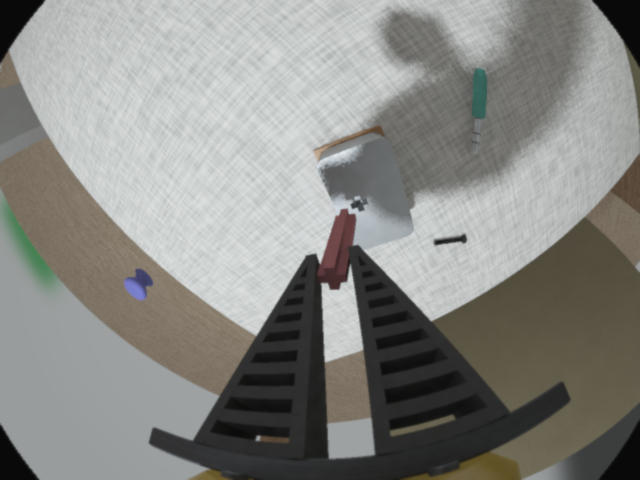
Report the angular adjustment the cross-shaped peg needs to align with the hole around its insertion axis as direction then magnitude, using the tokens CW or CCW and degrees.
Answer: CCW 10
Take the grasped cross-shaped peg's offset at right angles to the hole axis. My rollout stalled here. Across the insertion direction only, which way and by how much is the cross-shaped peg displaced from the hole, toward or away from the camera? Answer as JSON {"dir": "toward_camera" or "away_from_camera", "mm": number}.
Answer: {"dir": "toward_camera", "mm": 3.7}
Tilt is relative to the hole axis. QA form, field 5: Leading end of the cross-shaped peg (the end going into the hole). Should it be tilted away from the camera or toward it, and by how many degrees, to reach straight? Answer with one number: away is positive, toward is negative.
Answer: -3°
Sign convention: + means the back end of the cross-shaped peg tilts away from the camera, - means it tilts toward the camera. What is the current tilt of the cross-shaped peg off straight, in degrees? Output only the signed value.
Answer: -3
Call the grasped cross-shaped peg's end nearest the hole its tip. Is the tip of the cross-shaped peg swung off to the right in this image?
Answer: Yes.
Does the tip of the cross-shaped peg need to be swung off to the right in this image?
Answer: No.
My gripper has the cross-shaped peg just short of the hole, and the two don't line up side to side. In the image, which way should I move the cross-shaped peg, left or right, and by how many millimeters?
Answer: Right, 9.1 mm
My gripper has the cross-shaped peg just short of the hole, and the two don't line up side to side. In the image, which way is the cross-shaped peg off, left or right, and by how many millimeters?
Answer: Left, 9.1 mm
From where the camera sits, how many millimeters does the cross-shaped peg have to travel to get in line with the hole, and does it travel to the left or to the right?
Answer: 9.1 mm, to the right
